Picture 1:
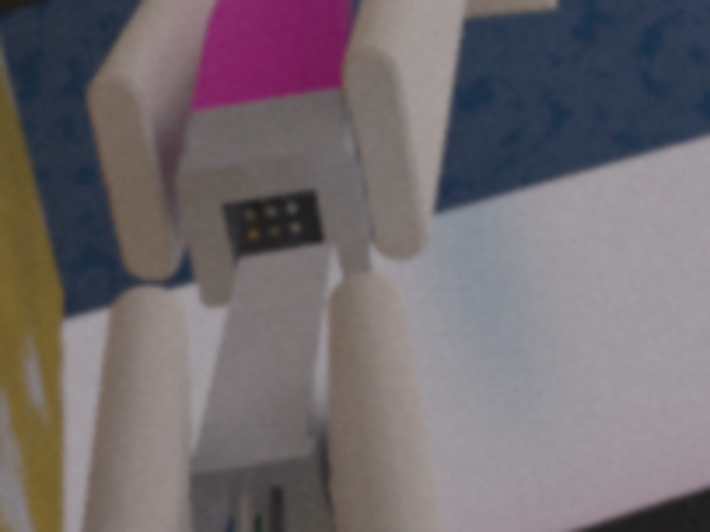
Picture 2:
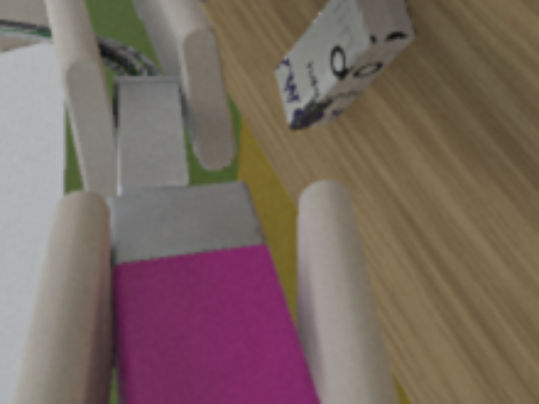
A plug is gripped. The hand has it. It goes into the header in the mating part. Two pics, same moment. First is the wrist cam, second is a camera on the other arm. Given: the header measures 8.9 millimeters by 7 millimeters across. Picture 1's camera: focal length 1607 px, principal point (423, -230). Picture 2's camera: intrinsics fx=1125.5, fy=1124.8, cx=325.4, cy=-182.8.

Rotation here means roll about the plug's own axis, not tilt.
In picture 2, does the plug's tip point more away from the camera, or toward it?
Toward

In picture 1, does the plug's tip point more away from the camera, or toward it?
Away

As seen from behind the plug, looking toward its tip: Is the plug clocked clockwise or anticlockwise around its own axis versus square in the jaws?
Anticlockwise
